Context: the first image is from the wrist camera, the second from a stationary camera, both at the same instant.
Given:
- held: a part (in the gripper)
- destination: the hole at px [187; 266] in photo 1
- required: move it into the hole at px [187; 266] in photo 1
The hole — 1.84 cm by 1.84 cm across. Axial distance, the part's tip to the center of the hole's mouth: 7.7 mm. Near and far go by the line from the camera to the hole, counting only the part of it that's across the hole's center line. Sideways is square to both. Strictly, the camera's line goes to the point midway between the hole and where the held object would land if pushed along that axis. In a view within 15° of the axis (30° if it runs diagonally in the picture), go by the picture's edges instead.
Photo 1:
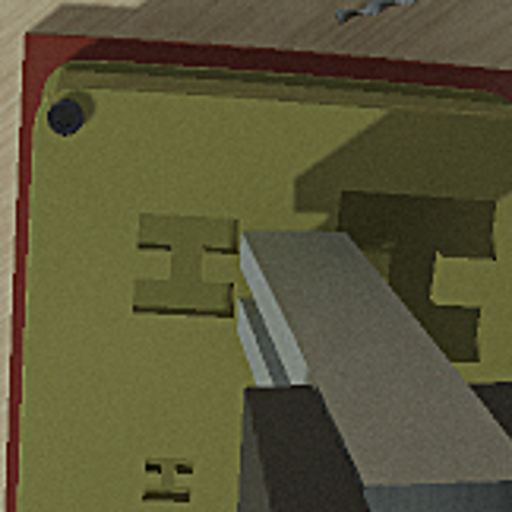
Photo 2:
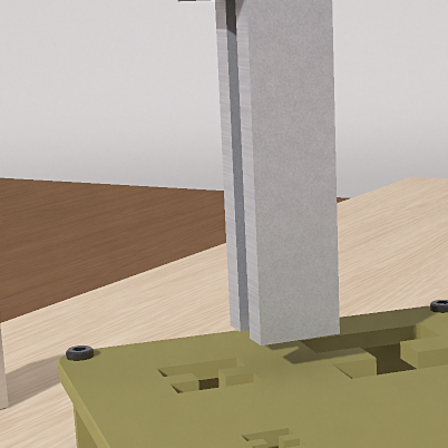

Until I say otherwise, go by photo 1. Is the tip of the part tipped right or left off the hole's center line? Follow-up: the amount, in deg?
0 degrees
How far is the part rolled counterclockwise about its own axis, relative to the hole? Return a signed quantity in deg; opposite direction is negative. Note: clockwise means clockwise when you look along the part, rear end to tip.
3
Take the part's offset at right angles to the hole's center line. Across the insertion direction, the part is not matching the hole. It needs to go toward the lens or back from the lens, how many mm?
Toward the lens, 7.8 mm.
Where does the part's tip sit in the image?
(291, 282)
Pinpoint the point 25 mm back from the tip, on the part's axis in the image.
(317, 329)
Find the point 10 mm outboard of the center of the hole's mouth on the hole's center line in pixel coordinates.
(191, 282)
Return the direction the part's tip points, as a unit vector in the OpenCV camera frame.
[0.00, -0.29, 0.96]
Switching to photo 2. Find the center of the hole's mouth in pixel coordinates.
(208, 374)
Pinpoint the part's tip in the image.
(284, 329)
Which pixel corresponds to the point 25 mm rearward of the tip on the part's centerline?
(280, 215)
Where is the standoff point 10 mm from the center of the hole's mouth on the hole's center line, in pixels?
(206, 329)
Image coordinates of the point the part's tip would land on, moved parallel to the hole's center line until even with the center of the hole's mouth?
(285, 363)
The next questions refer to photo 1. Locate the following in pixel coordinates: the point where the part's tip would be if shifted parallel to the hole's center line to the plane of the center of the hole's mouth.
(284, 269)
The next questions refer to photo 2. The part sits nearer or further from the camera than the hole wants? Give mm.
Further, 5.6 mm.
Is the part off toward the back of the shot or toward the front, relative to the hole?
Toward the back
